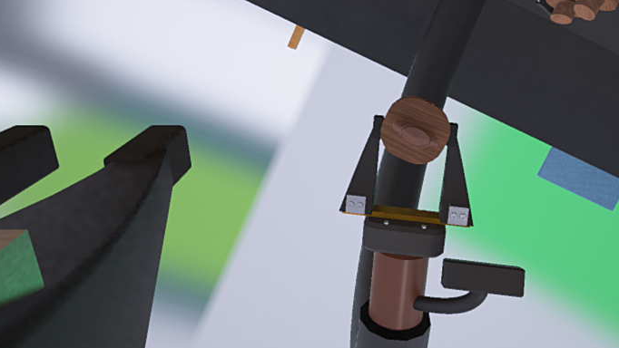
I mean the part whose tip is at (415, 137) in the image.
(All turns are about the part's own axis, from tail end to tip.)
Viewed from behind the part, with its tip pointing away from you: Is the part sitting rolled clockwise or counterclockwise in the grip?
Counterclockwise
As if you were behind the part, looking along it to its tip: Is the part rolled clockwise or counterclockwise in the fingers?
Counterclockwise
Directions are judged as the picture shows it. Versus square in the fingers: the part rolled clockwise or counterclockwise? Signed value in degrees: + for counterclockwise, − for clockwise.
-19
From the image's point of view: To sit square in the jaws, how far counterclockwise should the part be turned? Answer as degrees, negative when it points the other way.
19
